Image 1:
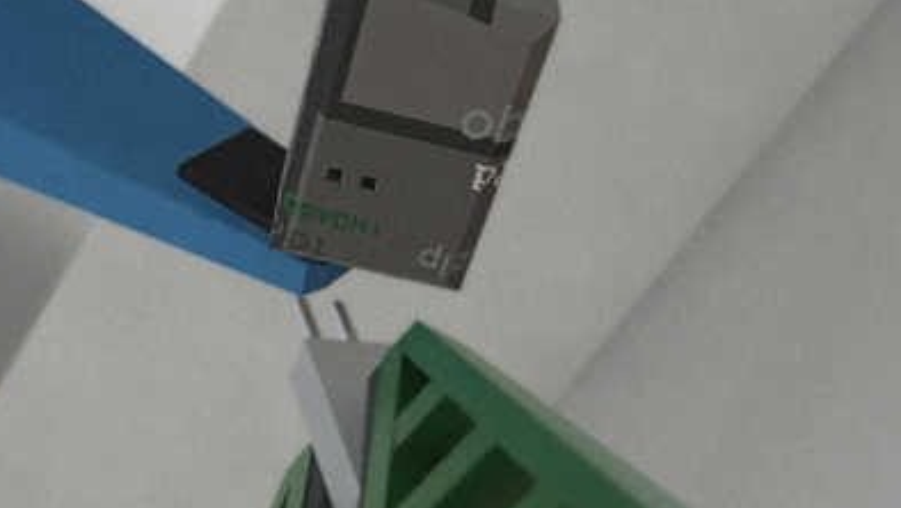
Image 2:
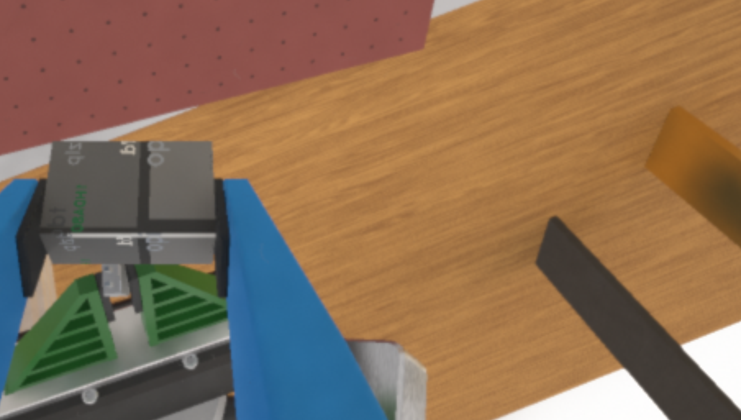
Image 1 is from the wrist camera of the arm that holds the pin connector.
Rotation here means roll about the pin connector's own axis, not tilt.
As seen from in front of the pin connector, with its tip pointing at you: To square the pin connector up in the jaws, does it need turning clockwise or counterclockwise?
Counterclockwise
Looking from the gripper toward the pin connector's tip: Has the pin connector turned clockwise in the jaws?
No
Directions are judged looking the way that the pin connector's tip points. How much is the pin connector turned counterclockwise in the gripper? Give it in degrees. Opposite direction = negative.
12.7
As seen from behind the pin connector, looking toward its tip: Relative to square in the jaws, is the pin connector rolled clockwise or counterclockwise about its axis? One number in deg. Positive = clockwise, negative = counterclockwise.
-12.7
